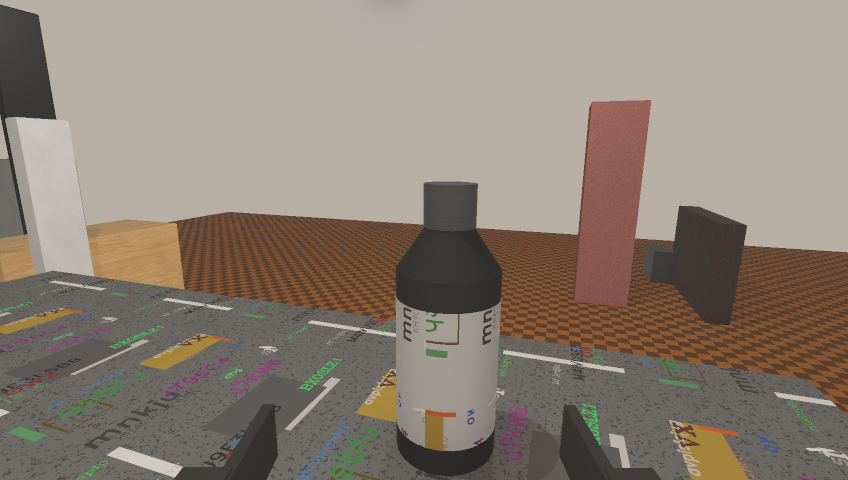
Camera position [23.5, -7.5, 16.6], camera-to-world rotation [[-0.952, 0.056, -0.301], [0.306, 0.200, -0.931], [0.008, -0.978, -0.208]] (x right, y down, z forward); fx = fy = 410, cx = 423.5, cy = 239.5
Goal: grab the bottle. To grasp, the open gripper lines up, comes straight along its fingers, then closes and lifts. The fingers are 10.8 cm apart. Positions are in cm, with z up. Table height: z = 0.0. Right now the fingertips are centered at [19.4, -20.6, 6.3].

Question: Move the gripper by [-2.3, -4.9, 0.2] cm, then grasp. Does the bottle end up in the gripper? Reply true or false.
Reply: false

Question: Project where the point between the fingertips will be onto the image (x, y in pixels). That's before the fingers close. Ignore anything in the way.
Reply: [434, 356]
